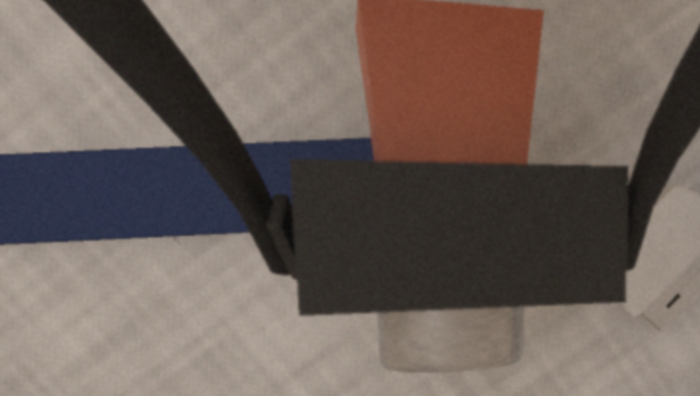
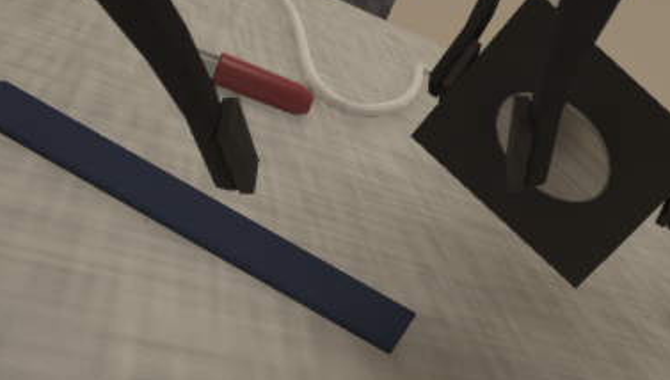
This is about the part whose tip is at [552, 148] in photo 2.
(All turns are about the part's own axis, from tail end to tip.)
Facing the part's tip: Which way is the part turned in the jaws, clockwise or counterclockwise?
Clockwise
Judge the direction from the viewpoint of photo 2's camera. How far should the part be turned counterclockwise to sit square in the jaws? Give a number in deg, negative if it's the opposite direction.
13
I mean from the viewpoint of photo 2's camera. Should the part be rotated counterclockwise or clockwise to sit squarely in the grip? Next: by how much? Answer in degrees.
Counterclockwise, 13°
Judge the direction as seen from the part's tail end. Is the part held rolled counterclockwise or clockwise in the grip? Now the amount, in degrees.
Counterclockwise, 13°
